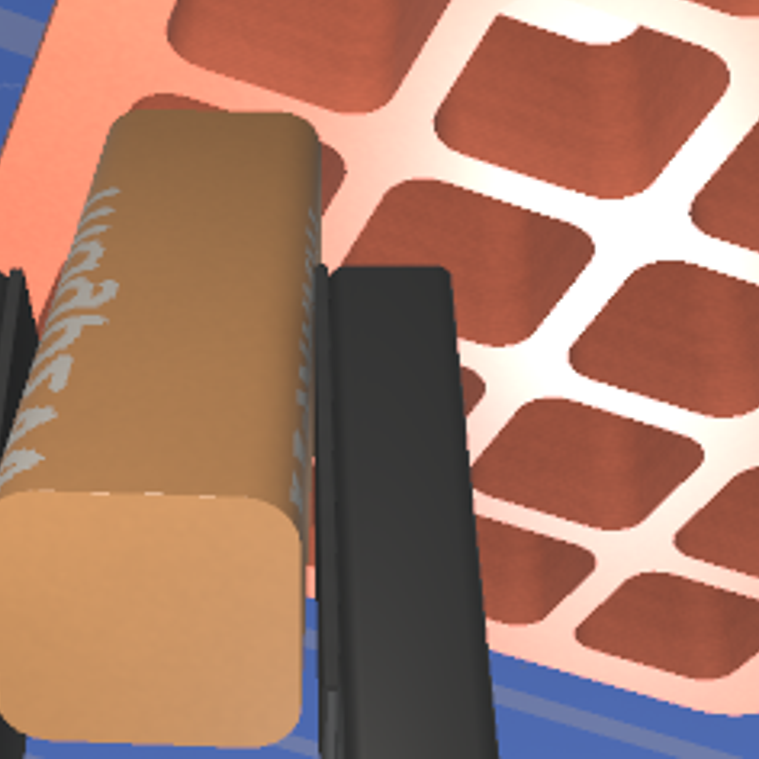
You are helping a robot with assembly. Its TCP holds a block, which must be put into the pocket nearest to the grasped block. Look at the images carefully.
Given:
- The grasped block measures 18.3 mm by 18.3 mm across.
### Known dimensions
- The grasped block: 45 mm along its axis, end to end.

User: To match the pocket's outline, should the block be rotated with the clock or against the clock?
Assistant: with
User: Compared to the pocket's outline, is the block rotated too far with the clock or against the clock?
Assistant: against
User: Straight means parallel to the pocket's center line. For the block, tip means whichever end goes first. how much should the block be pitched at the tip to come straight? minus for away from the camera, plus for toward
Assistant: +19°
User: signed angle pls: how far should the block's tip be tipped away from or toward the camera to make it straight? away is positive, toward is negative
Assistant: -19°
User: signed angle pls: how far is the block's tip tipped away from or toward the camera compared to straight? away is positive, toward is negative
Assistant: +19°
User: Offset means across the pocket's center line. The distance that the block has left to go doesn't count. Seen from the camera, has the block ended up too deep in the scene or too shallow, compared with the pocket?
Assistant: Too shallow
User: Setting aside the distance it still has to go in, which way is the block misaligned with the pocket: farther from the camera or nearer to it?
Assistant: Nearer
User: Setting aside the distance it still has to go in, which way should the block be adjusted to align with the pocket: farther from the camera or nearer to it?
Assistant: Farther
